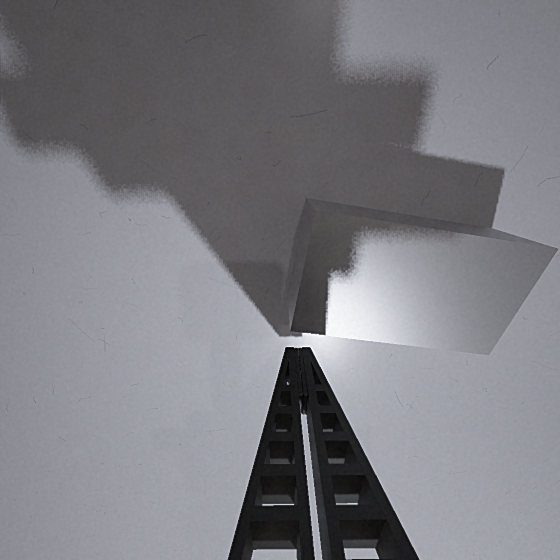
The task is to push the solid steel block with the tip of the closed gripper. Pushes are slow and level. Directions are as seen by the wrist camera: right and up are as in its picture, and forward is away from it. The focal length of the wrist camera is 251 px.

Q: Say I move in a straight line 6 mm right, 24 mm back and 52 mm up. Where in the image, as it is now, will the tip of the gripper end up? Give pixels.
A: (316, 239)

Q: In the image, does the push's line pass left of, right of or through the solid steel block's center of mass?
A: Left of it

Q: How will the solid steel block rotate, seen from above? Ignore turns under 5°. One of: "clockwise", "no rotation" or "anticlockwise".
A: clockwise

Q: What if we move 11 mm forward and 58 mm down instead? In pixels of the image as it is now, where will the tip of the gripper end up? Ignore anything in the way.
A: (296, 461)

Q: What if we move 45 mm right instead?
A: (392, 356)
